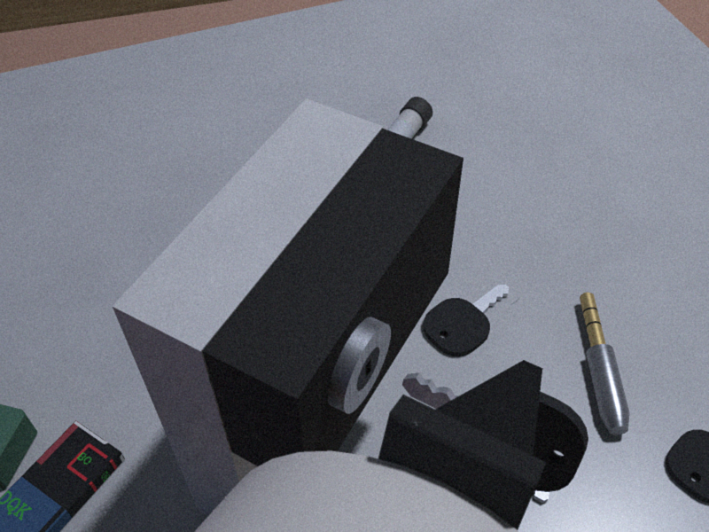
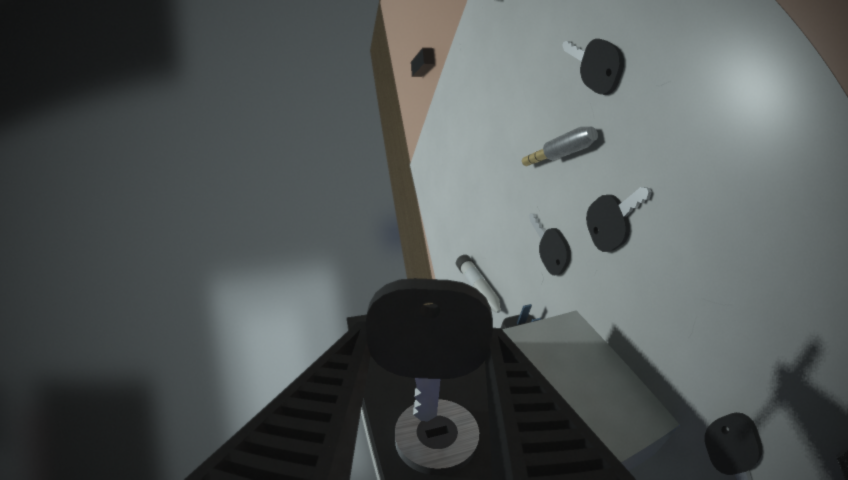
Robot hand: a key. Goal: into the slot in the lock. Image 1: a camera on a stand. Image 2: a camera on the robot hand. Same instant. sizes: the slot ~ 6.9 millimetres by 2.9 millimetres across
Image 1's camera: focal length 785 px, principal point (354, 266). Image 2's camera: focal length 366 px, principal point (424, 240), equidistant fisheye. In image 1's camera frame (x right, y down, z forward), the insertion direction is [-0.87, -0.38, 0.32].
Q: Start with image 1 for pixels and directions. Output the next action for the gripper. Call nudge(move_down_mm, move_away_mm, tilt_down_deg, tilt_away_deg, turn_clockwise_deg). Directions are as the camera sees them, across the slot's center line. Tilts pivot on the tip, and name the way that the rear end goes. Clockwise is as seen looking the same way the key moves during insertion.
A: nudge(1.6, 4.2, 0, 0, -19)
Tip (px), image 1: (404, 379)
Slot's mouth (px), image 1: (368, 369)
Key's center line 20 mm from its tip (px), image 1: (477, 414)
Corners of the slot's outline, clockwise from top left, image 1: (370, 357), (370, 371), (365, 380), (365, 366)
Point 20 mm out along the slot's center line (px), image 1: (436, 401)
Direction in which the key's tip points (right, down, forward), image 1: [-0.87, -0.38, 0.32]
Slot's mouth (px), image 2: (437, 431)
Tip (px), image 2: (424, 417)
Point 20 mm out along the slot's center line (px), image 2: (441, 393)
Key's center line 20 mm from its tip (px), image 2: (427, 372)
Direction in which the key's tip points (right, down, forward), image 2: [-0.03, 0.87, 0.48]
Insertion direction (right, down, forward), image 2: [-0.03, 0.88, 0.48]
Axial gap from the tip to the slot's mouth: 10.9 mm
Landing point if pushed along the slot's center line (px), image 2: (423, 436)
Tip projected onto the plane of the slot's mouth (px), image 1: (367, 361)

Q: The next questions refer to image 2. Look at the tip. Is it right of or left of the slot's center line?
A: Left
